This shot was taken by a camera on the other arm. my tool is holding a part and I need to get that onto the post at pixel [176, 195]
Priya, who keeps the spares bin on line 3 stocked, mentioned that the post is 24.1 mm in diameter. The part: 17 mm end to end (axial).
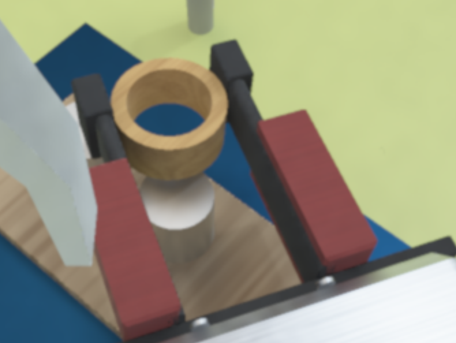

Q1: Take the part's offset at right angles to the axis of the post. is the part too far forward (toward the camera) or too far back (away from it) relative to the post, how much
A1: too far back, 21 mm
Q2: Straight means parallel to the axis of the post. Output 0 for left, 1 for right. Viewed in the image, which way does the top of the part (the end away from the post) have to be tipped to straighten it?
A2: 0
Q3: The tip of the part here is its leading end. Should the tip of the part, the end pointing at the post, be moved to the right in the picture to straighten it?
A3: Yes
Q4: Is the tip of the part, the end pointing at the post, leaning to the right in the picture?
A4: No
